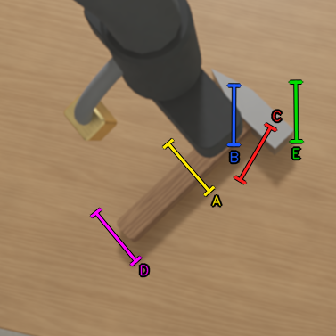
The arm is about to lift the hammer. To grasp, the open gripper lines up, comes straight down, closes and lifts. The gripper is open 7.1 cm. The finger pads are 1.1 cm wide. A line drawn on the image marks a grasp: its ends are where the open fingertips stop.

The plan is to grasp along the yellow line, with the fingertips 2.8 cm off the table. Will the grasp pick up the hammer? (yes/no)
no
